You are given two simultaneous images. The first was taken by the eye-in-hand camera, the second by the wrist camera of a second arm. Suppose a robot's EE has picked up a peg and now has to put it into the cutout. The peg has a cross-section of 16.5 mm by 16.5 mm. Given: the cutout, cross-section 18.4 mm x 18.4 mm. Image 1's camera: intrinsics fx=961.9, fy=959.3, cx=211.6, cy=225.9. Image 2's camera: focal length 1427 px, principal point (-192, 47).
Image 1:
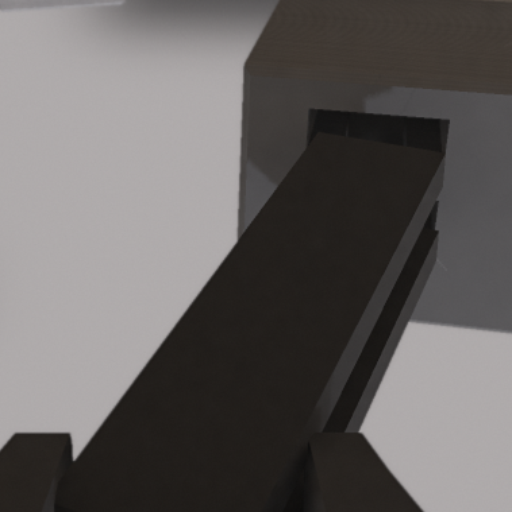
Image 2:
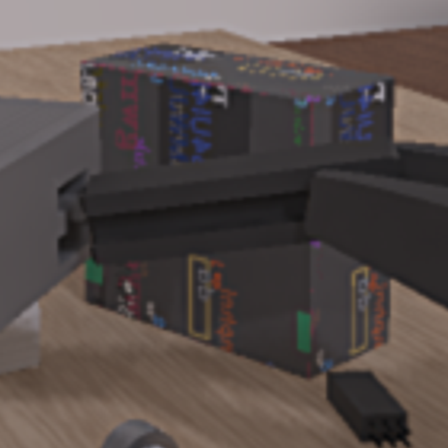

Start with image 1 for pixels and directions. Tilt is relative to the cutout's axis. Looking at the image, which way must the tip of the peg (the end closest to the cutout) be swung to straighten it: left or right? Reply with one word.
left

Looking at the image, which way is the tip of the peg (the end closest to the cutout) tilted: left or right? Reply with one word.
right

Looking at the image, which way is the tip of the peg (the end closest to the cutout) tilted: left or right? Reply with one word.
right

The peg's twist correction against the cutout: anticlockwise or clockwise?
The twist correction is clockwise.

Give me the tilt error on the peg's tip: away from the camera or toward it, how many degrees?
Toward the camera, 10°

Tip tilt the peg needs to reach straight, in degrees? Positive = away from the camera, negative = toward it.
+10°

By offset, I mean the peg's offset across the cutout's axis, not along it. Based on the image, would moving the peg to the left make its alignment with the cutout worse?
No
